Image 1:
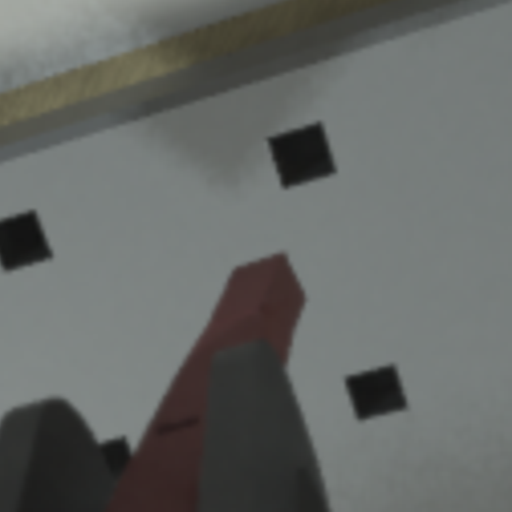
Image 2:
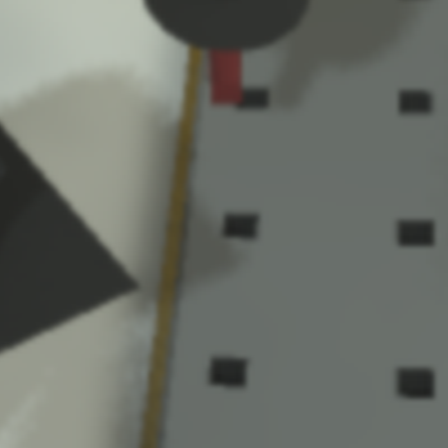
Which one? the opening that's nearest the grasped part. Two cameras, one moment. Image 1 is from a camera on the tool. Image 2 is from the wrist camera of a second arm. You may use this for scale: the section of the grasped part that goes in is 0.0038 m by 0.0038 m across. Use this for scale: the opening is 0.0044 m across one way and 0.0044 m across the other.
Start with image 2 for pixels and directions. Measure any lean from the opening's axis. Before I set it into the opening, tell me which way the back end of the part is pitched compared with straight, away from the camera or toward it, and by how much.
Toward the camera by 11°

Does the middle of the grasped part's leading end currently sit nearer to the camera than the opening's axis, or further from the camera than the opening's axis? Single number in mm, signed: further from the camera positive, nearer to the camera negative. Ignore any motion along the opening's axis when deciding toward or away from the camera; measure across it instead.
-1.6

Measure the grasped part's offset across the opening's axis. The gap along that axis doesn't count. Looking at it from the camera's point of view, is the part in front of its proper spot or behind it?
front
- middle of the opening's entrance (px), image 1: (302, 155)
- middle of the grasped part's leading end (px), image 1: (271, 281)
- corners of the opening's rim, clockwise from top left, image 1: (268, 138), (321, 122), (336, 172), (284, 188)
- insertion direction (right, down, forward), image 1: [0.09, -0.55, 0.83]
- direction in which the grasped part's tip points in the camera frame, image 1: [0.27, -0.59, 0.76]
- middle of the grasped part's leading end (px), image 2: (225, 92)
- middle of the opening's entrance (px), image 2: (240, 225)
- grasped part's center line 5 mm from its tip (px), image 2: (225, 68)
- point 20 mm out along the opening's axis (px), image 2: (238, 119)
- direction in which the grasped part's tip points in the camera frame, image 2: [0.17, 0.53, 0.83]
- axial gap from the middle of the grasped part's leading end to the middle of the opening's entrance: 26.2 mm
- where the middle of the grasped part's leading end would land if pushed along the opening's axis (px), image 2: (230, 234)
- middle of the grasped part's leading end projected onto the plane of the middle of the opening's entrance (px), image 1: (276, 147)

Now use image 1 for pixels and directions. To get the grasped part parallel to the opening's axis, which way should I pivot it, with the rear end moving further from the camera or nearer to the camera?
nearer

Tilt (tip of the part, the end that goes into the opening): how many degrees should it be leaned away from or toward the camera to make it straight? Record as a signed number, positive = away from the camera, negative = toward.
4°
